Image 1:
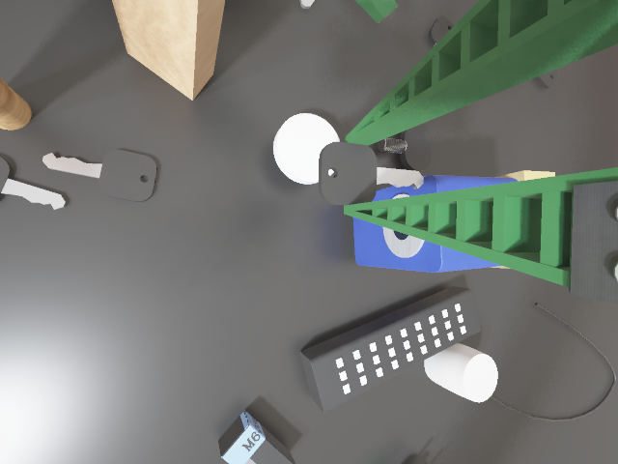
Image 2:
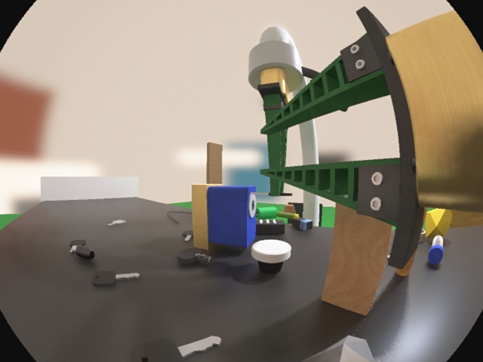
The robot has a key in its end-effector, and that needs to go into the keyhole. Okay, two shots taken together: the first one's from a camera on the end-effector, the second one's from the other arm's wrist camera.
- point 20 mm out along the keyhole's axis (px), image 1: (366, 227)
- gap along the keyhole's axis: 0.02 cm
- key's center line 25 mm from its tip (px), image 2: (269, 193)
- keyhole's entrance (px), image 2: (253, 205)
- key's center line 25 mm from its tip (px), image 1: (374, 176)
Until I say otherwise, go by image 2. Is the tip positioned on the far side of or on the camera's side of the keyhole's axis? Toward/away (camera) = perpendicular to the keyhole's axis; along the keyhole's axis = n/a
camera's side
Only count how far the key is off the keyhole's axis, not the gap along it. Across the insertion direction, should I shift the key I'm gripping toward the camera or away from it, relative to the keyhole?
I should shift it away from the camera.
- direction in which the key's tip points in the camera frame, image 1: [0.94, 0.01, 0.35]
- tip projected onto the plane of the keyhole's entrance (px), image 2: (248, 193)
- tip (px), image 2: (248, 193)
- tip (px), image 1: (421, 180)
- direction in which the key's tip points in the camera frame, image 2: [-0.93, -0.01, 0.37]
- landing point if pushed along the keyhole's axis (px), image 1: (422, 180)
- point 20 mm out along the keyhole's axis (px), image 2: (268, 205)
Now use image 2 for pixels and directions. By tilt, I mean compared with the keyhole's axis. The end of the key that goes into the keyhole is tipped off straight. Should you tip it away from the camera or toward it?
toward
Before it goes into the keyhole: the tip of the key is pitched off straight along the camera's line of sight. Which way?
Away from the lens
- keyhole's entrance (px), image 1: (401, 226)
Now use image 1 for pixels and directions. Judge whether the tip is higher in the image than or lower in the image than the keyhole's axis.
higher
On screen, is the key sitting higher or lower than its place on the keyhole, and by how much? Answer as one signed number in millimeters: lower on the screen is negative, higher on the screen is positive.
+21.4 mm
